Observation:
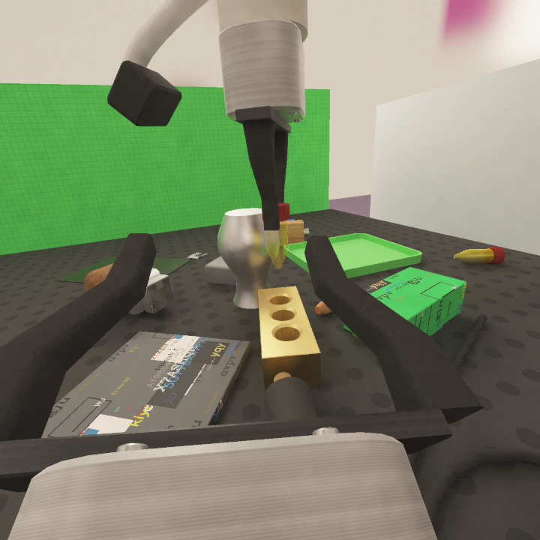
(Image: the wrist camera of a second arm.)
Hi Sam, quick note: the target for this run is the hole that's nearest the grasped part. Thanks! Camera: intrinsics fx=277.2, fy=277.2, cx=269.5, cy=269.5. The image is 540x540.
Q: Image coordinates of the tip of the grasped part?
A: (278, 267)

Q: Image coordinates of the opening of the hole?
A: (279, 298)

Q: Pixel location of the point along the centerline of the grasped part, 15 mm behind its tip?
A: (277, 250)

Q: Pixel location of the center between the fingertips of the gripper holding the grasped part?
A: (275, 224)

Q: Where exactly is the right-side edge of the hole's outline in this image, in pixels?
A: (290, 298)

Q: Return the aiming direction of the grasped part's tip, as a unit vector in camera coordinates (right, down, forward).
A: [0.06, 0.94, 0.35]

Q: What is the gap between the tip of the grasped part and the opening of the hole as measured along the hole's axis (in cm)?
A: 2.76

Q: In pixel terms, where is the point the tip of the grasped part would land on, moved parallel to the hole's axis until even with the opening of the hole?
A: (280, 297)

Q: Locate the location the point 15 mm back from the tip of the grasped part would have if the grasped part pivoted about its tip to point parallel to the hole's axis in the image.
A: (277, 250)

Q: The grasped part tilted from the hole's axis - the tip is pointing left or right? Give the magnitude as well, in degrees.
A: 1° left

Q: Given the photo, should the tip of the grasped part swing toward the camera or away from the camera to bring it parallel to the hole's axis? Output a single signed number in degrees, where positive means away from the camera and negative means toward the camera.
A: 1
